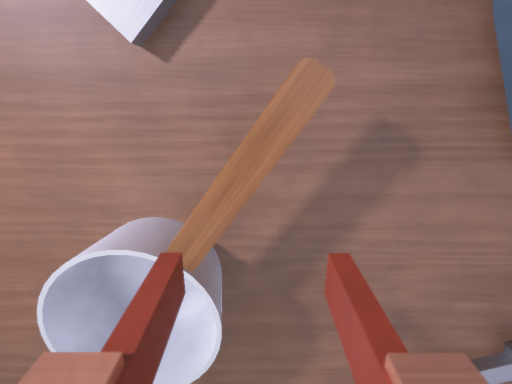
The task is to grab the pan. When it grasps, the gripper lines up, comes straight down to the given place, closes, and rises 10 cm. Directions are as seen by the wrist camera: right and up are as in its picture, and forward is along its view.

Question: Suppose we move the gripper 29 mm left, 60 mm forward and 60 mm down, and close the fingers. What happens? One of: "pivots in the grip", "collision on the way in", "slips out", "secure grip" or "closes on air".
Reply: closes on air

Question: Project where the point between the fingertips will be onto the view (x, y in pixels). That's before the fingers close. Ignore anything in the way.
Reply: (210, 336)

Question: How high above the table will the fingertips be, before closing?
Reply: 76 mm
